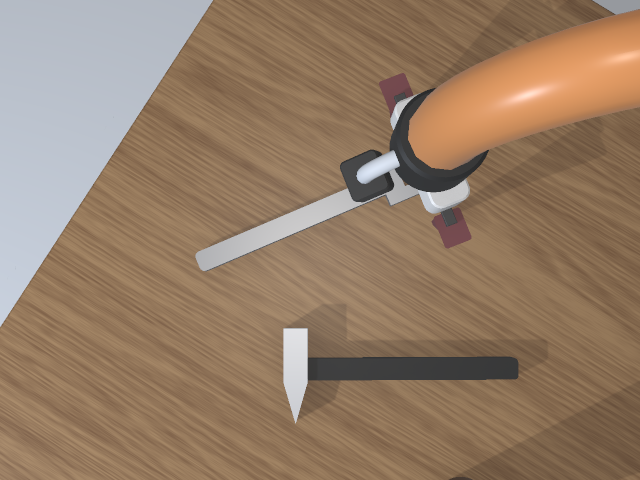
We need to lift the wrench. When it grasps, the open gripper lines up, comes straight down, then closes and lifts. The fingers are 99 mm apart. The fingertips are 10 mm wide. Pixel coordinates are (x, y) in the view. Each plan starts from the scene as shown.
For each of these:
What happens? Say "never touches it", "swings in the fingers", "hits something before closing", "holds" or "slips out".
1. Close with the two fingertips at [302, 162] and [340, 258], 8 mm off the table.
holds
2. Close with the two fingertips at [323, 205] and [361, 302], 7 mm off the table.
hits something before closing
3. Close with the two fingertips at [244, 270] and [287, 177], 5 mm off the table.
swings in the fingers
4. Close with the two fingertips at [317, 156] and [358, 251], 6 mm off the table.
holds
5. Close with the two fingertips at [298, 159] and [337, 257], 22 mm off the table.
never touches it
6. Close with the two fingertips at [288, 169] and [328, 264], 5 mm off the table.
holds
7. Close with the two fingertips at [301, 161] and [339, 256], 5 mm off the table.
holds
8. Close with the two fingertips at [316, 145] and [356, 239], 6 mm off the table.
holds
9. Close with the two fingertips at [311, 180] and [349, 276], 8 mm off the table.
holds
